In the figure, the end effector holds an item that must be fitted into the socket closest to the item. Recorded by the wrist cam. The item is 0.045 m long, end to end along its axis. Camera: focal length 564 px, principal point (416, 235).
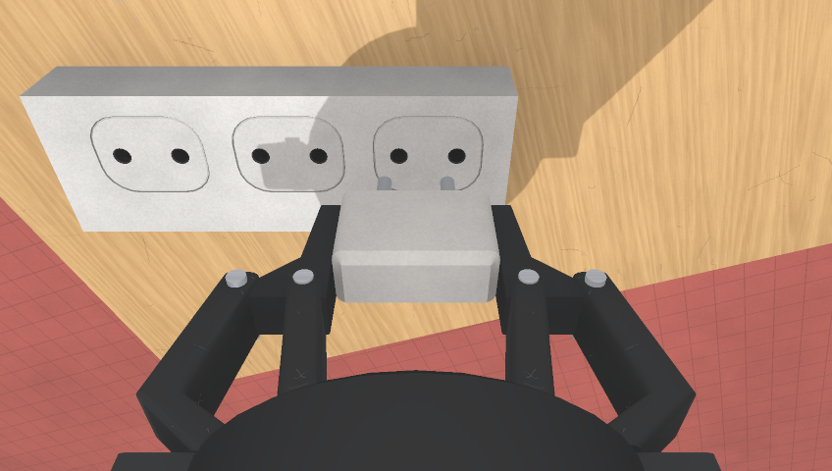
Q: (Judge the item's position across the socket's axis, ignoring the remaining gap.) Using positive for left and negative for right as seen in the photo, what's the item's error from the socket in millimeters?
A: +3.9 mm

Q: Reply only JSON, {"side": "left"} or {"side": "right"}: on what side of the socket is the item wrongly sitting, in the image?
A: {"side": "left"}

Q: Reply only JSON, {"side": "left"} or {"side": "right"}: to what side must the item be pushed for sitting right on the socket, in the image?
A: {"side": "right"}

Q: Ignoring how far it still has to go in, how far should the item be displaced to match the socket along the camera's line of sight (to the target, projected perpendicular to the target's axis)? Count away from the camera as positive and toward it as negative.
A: +1.2 mm

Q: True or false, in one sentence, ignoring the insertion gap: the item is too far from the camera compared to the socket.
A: False, it is not too far from the camera.
